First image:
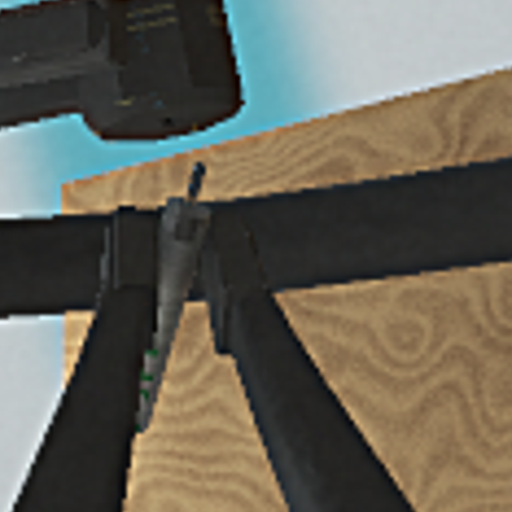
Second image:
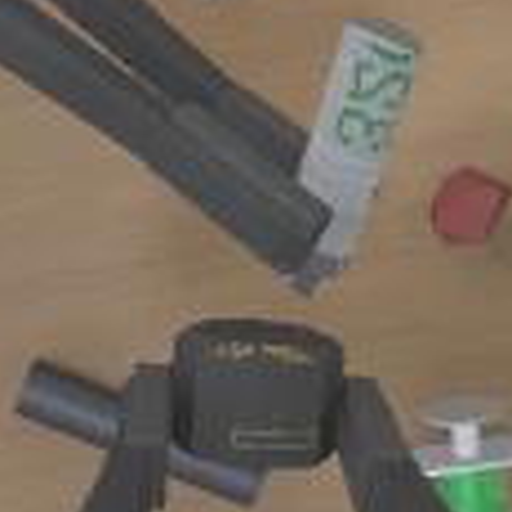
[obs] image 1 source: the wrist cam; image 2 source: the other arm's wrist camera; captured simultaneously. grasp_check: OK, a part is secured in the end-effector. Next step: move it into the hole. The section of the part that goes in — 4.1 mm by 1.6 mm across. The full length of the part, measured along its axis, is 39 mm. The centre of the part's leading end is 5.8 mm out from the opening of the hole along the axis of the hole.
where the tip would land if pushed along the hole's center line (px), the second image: (295, 332)
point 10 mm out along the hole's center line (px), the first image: (184, 192)
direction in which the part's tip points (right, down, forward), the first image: [0.25, -0.95, -0.17]
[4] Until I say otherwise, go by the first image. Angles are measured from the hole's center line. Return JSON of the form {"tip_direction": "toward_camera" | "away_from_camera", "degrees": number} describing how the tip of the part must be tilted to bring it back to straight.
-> {"tip_direction": "away_from_camera", "degrees": 23}
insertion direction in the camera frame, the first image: [-0.17, -0.96, 0.23]
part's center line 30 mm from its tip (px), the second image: (361, 105)
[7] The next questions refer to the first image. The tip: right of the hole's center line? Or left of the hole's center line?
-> right
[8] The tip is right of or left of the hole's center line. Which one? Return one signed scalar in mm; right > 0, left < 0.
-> +2.8
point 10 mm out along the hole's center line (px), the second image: (263, 258)
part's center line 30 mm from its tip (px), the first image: (146, 359)
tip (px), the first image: (200, 165)
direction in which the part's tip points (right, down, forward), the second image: [-0.18, 0.72, 0.67]
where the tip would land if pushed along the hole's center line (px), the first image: (192, 125)
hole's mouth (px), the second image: (257, 330)
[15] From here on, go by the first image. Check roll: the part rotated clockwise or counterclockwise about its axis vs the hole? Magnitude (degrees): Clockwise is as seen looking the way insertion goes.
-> Unclear from this view: somewhere between 44 degrees clockwise and 6 degrees clockwise. I'd look again from closer, or from another side.
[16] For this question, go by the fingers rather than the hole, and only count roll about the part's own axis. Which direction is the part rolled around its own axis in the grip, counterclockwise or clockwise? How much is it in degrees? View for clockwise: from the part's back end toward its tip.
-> Can't tell exactly from this view: somewhere between 10 degrees clockwise and 28 degrees counterclockwise. A closer look or another angle would help.
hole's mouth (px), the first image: (171, 122)
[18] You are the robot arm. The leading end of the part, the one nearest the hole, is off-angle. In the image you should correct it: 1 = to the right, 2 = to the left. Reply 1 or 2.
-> 2
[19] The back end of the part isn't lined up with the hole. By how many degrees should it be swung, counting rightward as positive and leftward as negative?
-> +26°
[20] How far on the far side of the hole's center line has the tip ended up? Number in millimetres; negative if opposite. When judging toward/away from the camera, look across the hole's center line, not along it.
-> +4.6
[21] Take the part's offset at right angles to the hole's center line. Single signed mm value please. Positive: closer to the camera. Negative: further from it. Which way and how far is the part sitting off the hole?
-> -4.6
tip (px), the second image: (299, 290)
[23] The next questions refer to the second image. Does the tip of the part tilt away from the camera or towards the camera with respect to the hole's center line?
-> away
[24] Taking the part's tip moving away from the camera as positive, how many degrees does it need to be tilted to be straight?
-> -33°
